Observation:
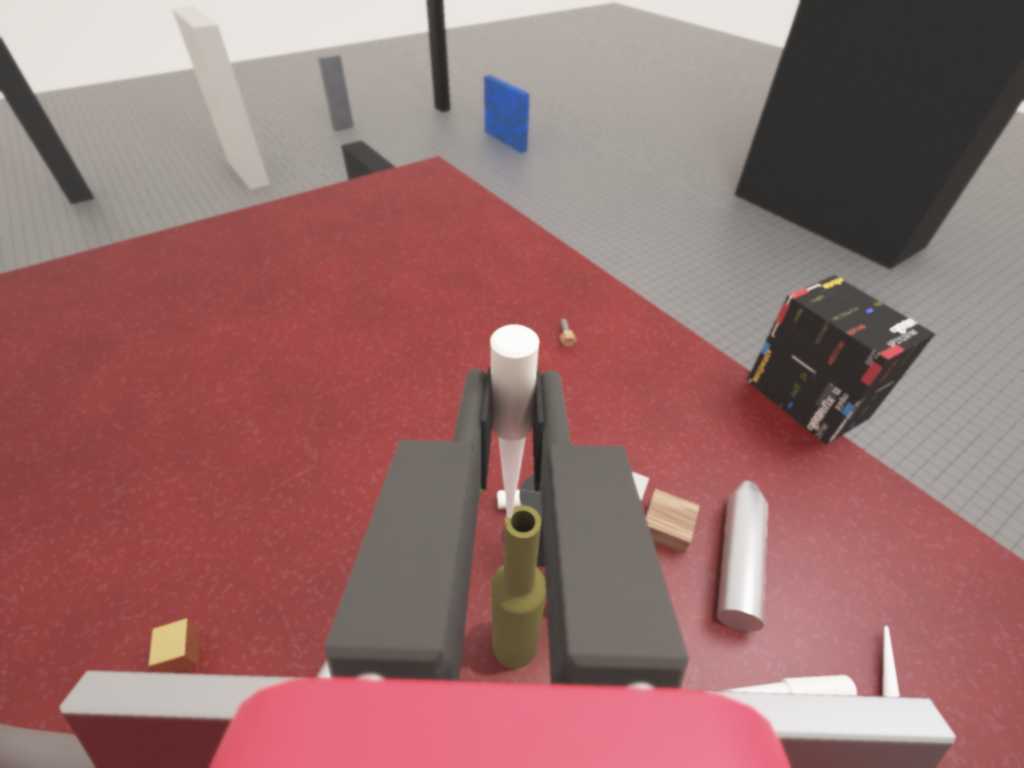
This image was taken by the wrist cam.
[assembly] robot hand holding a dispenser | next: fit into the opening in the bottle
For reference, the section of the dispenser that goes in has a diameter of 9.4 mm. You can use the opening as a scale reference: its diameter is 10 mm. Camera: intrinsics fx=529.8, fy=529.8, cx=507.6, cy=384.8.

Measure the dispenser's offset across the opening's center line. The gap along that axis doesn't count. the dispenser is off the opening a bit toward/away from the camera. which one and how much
toward, 1.7 mm
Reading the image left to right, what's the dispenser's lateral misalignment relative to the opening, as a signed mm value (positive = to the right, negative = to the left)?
-5.4 mm
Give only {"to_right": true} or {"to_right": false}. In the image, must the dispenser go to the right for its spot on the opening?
{"to_right": true}
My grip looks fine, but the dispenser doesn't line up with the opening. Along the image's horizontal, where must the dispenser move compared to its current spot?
To the right of it.
